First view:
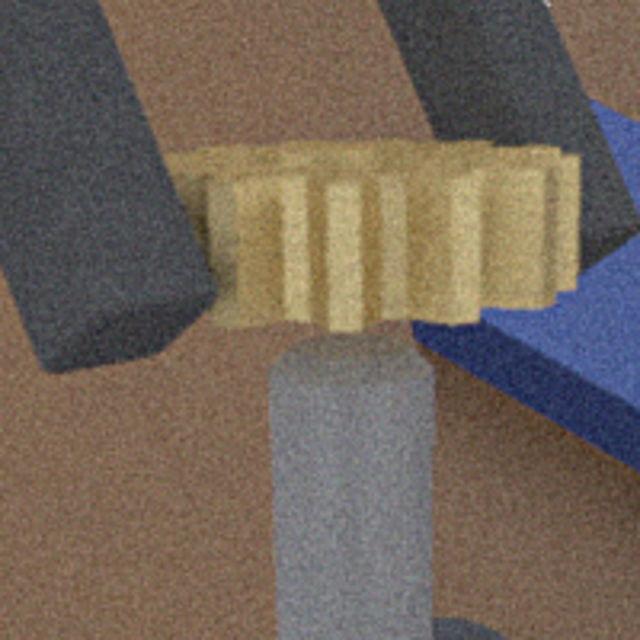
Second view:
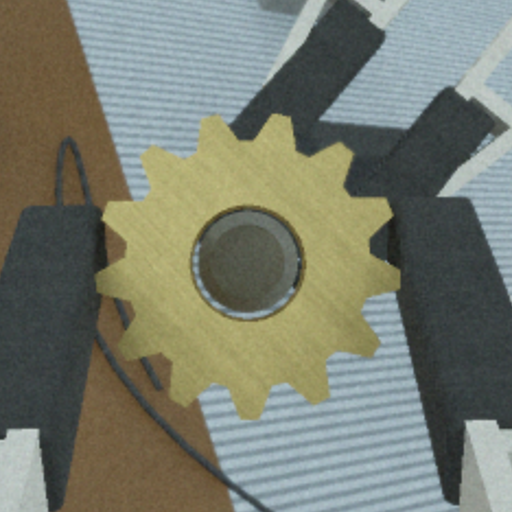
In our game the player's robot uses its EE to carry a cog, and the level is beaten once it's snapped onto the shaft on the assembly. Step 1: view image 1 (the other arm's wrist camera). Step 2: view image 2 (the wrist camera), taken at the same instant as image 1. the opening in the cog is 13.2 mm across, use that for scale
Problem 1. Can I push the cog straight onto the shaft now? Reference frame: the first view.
Yes. It's lined up and straight, so slide it straight on.

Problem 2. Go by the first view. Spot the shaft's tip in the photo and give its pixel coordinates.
x=349, y=346

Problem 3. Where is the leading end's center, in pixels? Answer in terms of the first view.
x=347, y=287

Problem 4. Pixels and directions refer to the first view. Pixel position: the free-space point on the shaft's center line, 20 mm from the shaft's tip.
x=345, y=76

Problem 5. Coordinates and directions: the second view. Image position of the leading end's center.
x=247, y=263

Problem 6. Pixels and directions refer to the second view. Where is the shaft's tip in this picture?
x=247, y=261

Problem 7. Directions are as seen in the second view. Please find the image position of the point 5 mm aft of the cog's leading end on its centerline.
x=247, y=263

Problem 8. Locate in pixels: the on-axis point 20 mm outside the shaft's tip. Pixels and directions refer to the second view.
x=247, y=261

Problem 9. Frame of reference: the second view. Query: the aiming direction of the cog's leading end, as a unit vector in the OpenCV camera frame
[0.02, 0.13, 0.99]

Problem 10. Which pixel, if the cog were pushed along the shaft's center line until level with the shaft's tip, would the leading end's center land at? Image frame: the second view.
x=247, y=263

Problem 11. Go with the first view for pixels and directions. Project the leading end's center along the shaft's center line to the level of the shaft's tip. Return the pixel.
x=348, y=345

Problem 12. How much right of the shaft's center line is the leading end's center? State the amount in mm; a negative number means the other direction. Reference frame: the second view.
0.0
